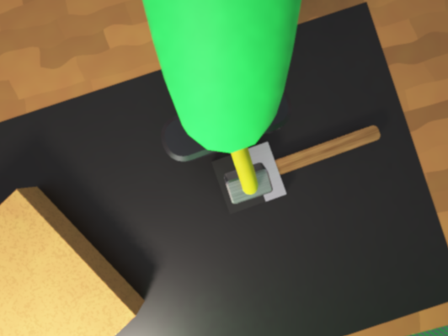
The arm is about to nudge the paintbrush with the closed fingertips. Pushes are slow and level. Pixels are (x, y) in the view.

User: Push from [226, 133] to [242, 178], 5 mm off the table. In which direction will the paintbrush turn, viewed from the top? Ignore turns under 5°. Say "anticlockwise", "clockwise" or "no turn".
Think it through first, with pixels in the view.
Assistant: In the view, it goes mostly down.
The center of mass is at [276, 167].
The push's line passes left of the center of mass.
Pushing down, left of the center of mass, turns it counterclockwise.
Answer: anticlockwise
